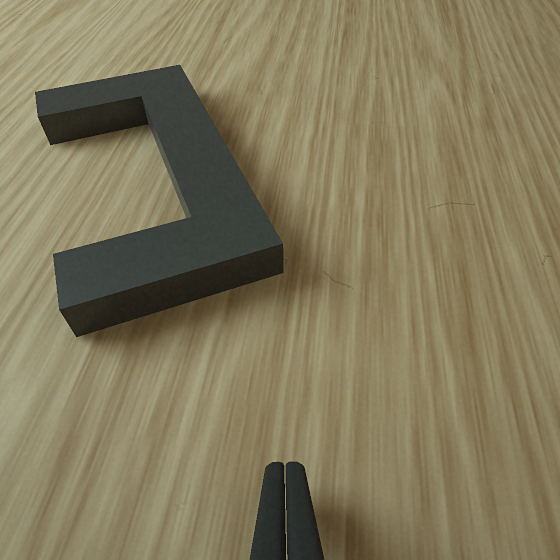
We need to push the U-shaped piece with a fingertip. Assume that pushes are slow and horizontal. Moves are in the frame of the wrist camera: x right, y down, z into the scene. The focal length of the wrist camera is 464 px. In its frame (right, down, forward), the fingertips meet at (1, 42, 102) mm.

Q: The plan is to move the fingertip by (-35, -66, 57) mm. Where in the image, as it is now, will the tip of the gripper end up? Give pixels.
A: (181, 212)

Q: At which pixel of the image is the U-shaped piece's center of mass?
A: (162, 163)

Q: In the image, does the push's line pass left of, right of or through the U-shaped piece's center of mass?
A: Through it

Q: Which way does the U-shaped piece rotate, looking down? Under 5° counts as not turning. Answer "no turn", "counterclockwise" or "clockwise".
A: no turn

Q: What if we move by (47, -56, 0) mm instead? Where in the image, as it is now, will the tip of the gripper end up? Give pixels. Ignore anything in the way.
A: (498, 218)

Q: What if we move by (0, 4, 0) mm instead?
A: (284, 493)

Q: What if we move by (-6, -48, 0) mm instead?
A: (257, 252)
